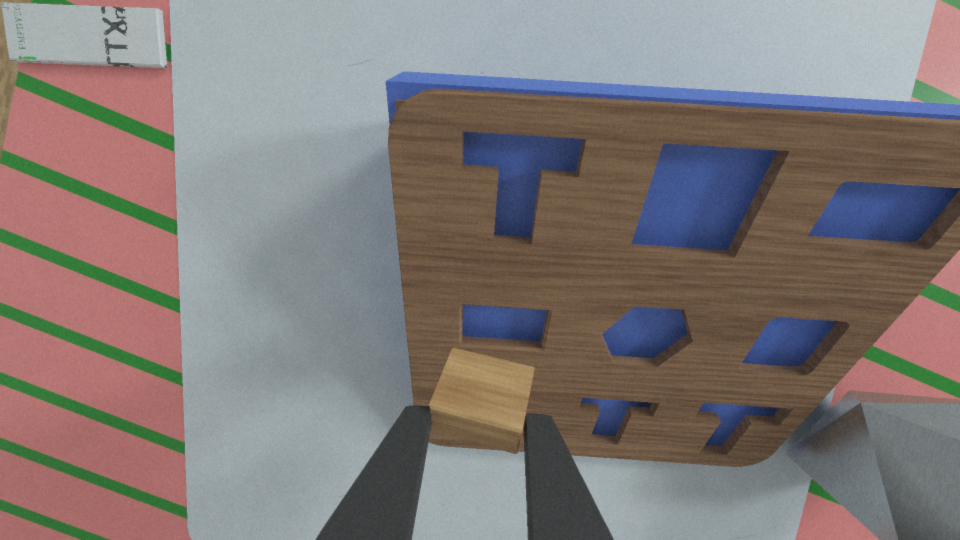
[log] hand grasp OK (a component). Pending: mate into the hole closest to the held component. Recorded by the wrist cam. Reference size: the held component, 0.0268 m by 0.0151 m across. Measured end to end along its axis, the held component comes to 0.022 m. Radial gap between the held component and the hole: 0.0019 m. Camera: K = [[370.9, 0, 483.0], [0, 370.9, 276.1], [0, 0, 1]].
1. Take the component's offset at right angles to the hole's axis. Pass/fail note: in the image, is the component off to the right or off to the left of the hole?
Off to the left
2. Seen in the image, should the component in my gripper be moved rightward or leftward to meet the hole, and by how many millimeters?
Rightward, 3.7 mm
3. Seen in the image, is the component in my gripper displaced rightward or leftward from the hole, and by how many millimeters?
Leftward, 3.7 mm
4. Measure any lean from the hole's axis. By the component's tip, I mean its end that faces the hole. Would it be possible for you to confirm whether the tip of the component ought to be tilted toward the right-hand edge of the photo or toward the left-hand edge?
It ought to be tilted toward the left-hand edge.
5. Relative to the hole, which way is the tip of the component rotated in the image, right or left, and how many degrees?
Right, 12 degrees
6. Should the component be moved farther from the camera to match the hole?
No
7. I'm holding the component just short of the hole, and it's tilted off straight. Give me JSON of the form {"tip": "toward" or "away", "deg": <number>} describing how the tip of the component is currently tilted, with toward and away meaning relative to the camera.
{"tip": "toward", "deg": 7}
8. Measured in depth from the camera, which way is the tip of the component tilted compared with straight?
Toward the camera
